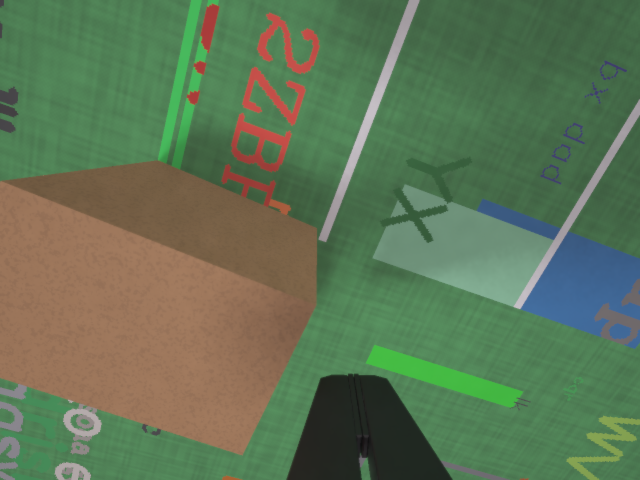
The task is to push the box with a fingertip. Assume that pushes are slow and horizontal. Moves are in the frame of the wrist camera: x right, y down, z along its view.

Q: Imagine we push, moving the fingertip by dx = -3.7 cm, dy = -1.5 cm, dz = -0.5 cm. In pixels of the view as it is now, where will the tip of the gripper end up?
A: (204, 329)

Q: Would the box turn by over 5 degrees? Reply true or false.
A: false

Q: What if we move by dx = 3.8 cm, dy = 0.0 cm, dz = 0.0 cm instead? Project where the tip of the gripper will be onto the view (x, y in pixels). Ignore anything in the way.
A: (496, 382)

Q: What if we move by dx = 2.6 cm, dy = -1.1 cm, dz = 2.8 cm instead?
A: (419, 315)
